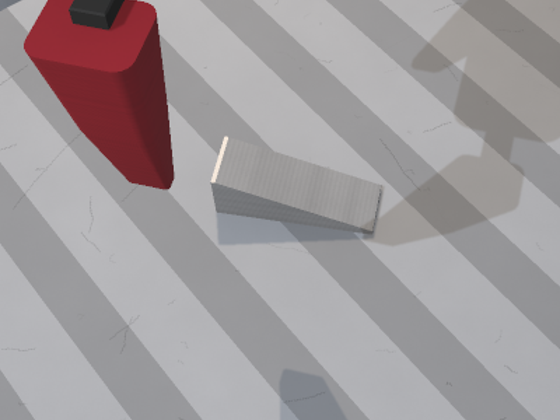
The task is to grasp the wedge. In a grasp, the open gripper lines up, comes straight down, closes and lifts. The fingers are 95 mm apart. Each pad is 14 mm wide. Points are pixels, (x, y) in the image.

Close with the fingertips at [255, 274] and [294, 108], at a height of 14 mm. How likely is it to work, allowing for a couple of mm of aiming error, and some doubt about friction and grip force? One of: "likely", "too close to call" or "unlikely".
likely
